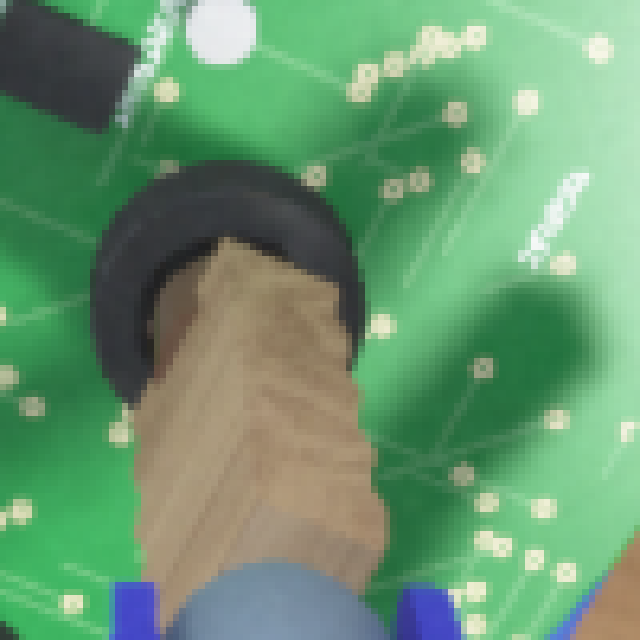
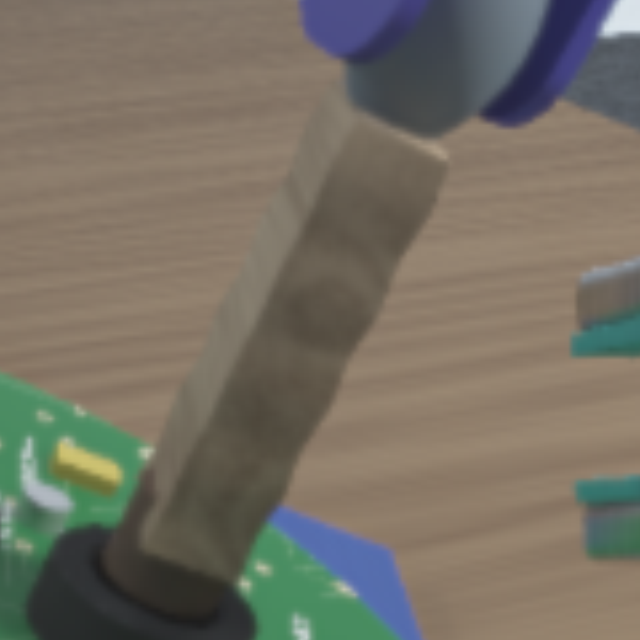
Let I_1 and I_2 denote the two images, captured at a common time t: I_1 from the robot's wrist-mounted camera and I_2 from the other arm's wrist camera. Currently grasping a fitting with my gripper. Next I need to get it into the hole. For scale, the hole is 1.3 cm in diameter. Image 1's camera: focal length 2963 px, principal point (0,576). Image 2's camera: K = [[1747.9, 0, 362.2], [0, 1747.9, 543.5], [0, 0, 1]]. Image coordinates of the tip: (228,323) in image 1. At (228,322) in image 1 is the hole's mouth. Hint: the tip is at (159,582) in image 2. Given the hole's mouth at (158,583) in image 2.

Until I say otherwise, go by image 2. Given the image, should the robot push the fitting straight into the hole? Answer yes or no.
Yes. It's lined up and straight, so slide it straight in.
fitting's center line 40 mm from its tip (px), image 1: (259,566)
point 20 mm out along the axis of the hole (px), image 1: (242,433)
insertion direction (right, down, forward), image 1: [0.02, -0.46, 0.89]
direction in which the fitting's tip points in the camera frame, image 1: [0.02, -0.46, 0.89]
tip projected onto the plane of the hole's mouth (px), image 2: (158,583)
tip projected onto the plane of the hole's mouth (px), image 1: (228,322)

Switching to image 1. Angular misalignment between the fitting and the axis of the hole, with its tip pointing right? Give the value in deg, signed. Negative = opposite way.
0
